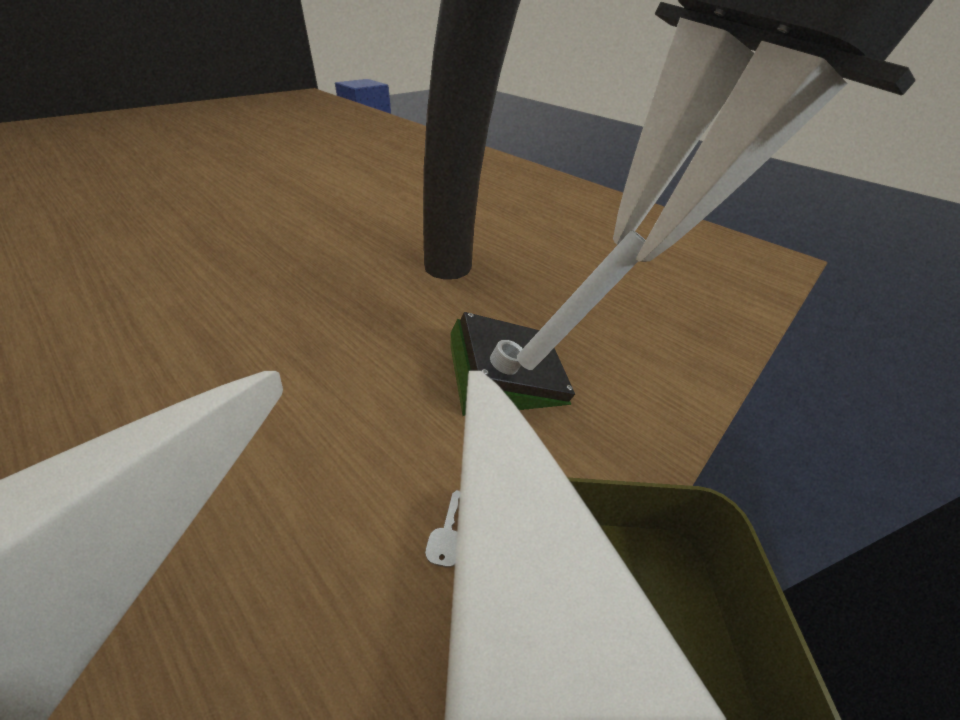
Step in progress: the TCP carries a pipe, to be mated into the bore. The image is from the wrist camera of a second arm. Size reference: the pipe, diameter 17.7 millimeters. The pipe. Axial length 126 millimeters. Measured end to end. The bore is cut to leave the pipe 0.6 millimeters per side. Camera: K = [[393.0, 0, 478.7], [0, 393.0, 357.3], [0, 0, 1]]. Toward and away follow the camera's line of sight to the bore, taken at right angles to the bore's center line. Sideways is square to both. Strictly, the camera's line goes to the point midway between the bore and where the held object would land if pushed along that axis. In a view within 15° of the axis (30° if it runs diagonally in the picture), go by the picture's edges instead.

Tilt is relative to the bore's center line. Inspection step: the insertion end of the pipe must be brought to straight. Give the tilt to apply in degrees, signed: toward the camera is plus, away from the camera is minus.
-5°
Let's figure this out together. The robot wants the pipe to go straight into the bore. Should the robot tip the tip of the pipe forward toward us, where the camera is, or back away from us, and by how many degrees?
Back away from us, 5 degrees.
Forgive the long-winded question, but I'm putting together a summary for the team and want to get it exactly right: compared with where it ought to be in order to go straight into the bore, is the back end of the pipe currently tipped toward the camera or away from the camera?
Away
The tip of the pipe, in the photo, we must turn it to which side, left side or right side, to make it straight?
right
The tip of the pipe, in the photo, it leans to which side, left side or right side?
left
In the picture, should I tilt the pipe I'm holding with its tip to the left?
No
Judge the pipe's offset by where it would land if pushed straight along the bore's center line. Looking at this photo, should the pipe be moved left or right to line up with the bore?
It should be moved left.
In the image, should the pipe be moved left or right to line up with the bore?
Left
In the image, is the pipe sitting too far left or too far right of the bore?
Right
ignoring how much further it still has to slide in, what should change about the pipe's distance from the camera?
make it farther
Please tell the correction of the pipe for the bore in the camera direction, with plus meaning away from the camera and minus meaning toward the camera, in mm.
+10.5 mm
